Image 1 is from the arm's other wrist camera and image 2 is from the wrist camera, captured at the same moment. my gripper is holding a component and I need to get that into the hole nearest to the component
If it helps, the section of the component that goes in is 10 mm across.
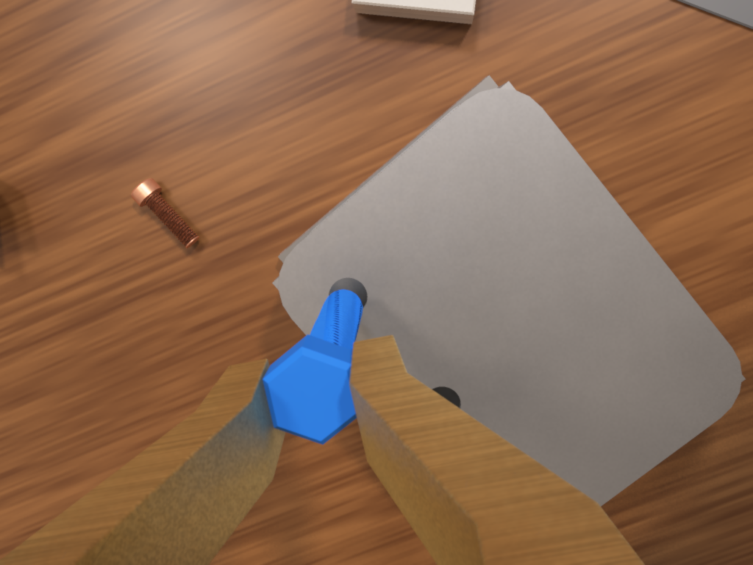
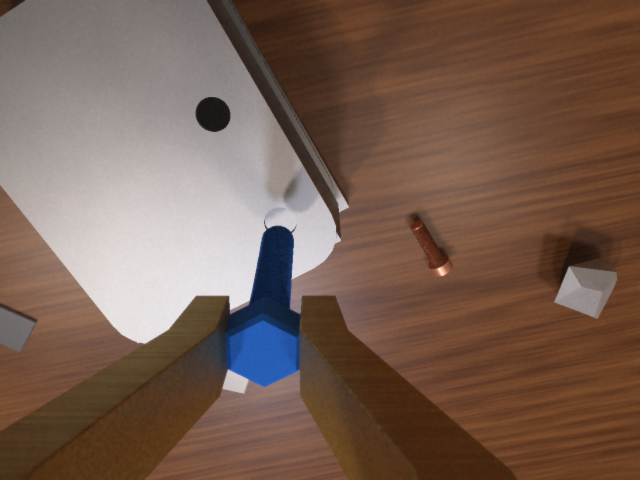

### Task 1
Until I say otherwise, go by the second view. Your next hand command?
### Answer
It's lined up and straight, so slide it straight in.
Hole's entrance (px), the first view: (348, 296)
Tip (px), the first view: (343, 307)
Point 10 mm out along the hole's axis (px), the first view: (345, 304)
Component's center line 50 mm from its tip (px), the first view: (320, 373)
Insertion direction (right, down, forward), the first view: [0.02, -0.18, 0.98]
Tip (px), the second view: (278, 239)
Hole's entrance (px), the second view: (280, 222)
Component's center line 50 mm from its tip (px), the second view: (267, 322)
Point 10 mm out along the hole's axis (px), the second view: (278, 234)
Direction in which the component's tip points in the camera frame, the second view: [-0.02, -0.37, 0.93]
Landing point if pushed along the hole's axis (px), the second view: (280, 222)
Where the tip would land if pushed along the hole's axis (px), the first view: (347, 296)
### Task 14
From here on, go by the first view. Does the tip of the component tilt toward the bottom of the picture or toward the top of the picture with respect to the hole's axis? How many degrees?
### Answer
Up, 2°
